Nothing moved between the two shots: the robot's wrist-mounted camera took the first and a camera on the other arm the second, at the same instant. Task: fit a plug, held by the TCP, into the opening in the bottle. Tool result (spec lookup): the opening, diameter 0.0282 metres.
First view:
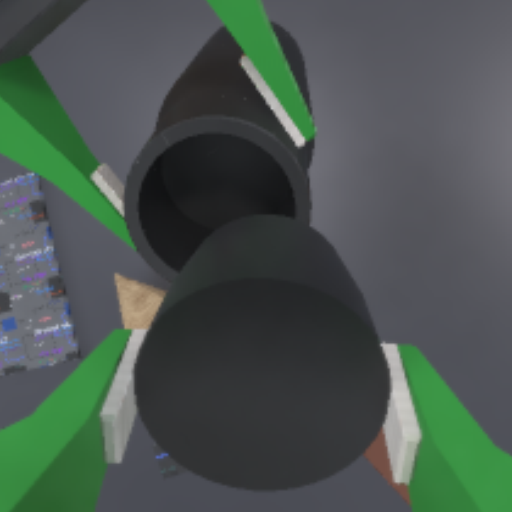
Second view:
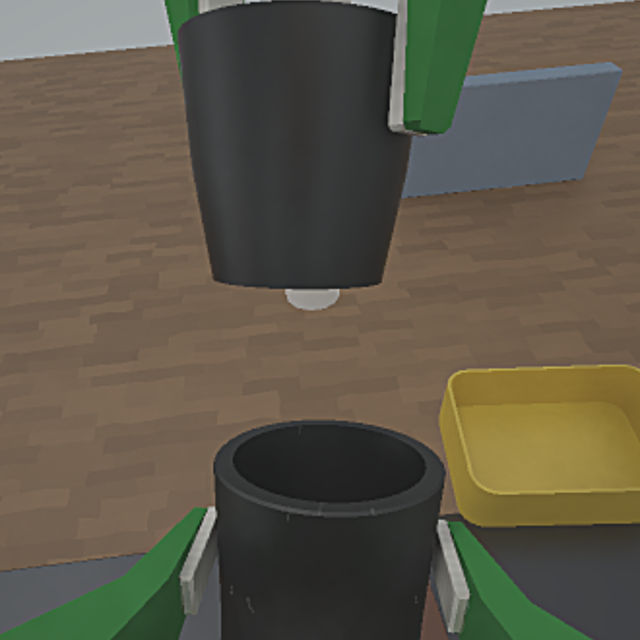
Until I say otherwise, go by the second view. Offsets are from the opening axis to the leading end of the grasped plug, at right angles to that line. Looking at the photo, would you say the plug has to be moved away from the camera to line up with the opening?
No

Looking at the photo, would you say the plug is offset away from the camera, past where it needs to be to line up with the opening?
Yes

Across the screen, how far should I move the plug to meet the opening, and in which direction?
5.4 mm to the right

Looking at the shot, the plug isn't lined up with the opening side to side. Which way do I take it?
Right

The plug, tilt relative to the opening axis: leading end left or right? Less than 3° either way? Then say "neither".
neither

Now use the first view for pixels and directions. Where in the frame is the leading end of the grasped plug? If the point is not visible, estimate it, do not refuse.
(265, 290)

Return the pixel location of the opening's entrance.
(216, 212)

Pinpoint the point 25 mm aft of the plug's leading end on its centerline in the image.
(260, 386)

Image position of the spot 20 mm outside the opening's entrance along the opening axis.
(204, 258)

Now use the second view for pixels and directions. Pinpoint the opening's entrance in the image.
(328, 457)

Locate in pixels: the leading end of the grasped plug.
(297, 279)

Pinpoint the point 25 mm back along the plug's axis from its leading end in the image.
(301, 59)

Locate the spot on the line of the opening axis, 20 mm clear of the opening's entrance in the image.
(335, 317)

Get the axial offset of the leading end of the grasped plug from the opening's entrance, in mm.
23.7 mm

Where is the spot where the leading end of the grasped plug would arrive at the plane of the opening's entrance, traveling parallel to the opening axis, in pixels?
(294, 435)

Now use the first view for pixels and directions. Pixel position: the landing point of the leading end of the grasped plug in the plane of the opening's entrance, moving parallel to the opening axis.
(269, 230)

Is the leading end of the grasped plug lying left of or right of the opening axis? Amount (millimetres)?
Right, 9.8 mm

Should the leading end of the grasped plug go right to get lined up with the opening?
No
